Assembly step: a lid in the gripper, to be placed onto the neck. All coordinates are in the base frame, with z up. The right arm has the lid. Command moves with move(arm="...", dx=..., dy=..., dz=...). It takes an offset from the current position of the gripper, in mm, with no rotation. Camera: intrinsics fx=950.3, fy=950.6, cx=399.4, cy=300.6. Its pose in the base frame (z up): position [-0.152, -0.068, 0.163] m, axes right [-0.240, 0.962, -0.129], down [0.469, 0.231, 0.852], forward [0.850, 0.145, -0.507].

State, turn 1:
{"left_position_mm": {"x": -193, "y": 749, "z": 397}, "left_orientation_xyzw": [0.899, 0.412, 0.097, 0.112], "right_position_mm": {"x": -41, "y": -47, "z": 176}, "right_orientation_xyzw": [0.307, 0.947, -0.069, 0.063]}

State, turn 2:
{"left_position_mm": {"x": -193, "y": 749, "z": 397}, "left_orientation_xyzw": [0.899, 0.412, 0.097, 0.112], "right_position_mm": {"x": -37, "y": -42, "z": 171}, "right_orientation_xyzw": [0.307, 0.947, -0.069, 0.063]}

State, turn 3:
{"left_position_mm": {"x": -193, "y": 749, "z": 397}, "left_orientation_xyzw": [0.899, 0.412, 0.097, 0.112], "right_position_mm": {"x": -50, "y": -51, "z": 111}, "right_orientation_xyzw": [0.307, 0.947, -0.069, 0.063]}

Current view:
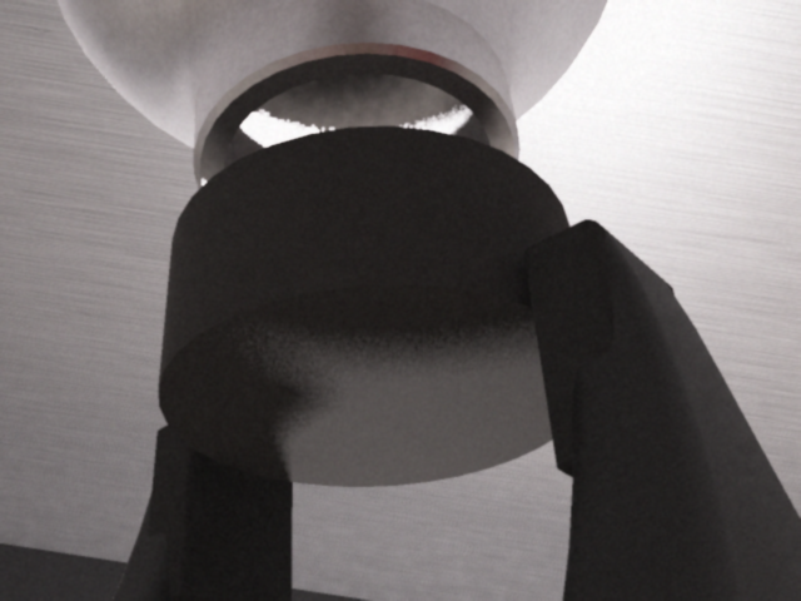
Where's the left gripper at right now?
{"x": -193, "y": 749, "z": 397}
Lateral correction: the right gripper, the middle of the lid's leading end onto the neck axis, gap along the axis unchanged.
move(arm="right", dx=-1, dy=-1, dz=0)
